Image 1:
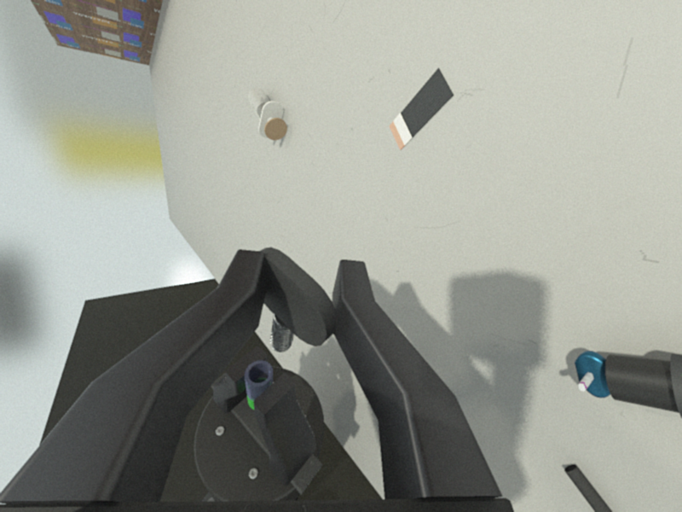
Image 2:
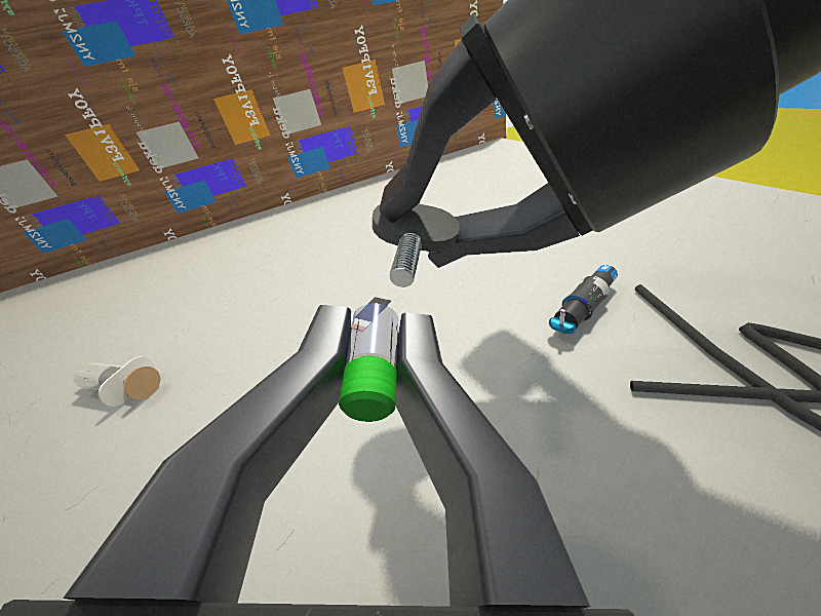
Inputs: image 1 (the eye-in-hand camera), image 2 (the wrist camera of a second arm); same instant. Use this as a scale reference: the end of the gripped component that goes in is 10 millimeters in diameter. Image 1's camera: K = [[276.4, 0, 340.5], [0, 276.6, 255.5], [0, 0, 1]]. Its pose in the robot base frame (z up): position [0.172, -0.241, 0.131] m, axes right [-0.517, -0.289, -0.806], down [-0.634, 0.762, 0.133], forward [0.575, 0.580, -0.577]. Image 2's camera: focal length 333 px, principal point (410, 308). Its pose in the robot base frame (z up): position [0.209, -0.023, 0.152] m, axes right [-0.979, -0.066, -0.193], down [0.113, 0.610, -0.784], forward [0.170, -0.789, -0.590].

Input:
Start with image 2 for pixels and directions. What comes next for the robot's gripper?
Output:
Swing the gripped component's back end 9° left and 2° away from the camera, pivoting on its tip. Shift the gripped component 7.8 mm left and 7.3 mm toward the camera. Then guide it straight in.
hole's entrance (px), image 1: (259, 373)
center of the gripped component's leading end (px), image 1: (281, 342)
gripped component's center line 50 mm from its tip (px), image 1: (294, 274)
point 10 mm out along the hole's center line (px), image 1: (258, 362)
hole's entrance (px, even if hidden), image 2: (375, 319)
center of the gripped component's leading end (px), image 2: (401, 278)
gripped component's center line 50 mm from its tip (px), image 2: (419, 211)
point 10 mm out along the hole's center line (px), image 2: (377, 297)
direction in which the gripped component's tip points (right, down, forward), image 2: [-0.16, 0.72, -0.68]
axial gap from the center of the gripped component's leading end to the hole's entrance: 29.1 mm
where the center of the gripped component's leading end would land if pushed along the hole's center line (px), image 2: (399, 336)
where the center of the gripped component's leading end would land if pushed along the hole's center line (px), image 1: (280, 374)
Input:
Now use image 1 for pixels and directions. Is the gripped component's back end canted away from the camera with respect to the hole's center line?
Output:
no
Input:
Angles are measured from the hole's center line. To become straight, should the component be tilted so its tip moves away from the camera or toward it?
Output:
It should be tilted so its tip moves toward the camera.
